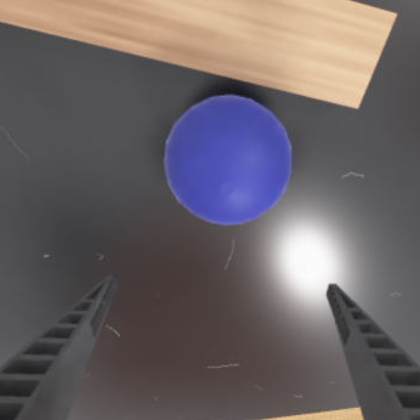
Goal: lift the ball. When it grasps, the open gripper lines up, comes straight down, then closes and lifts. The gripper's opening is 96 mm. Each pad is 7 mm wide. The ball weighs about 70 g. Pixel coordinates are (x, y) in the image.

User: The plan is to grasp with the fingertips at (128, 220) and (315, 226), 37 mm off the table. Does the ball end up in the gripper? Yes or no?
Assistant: No
